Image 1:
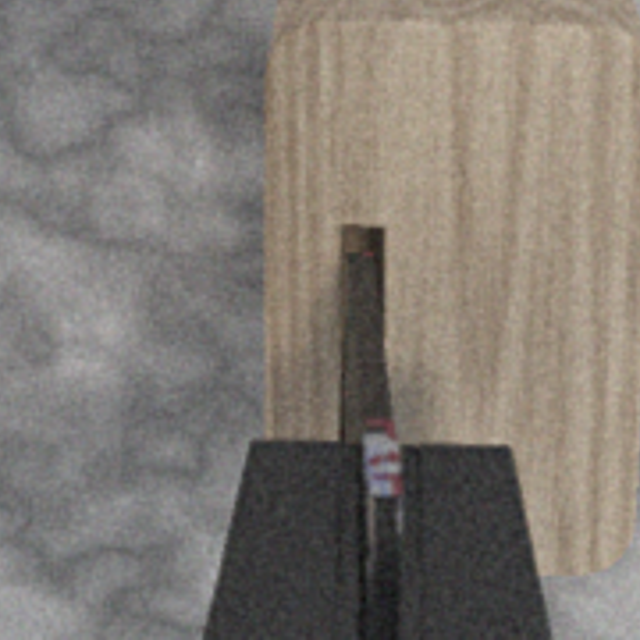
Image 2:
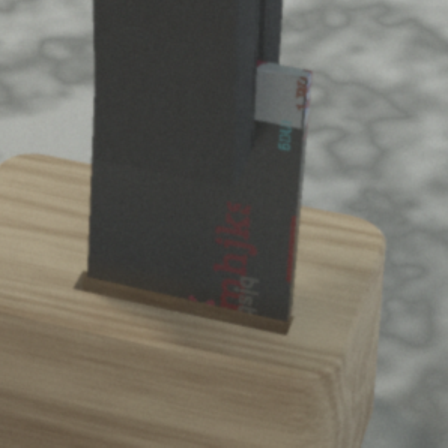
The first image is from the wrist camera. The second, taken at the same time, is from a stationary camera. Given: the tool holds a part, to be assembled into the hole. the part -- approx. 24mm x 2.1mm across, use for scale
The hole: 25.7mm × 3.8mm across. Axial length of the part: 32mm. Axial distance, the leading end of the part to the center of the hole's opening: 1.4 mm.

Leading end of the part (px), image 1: (358, 383)
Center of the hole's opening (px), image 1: (361, 366)
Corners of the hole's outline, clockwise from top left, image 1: (340, 224), (386, 225), (382, 503), (337, 502)
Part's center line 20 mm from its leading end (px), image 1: (372, 536)
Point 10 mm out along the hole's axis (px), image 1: (359, 435)
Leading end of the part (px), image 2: (188, 295)
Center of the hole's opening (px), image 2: (182, 302)
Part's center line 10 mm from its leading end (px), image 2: (192, 222)
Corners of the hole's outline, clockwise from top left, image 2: (82, 270), (294, 315), (286, 336), (72, 289)
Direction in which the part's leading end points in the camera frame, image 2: [-0.01, 0.90, 0.43]
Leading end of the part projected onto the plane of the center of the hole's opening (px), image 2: (188, 304)
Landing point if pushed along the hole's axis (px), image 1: (358, 374)

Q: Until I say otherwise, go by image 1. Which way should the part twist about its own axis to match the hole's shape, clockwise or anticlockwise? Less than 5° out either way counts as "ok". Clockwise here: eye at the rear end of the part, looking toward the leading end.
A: ok

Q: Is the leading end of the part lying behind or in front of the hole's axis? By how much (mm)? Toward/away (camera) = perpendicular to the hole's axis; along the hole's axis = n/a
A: Behind, 0.7 mm

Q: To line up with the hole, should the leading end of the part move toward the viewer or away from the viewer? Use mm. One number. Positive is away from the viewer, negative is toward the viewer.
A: -0.7

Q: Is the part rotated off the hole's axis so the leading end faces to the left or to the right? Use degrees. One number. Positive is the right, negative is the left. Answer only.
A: -4

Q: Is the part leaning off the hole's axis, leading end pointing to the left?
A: Yes

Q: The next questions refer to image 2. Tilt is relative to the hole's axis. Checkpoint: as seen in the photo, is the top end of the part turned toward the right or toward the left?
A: right

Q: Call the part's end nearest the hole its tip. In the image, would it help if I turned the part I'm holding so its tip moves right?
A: Yes
